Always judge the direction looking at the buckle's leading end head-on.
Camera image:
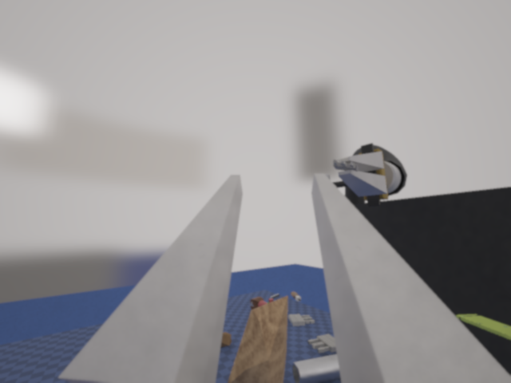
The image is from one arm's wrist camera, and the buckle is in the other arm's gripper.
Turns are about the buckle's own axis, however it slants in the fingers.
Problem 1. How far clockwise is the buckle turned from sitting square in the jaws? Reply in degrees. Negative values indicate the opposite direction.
18
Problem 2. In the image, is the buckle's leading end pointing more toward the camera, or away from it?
Toward
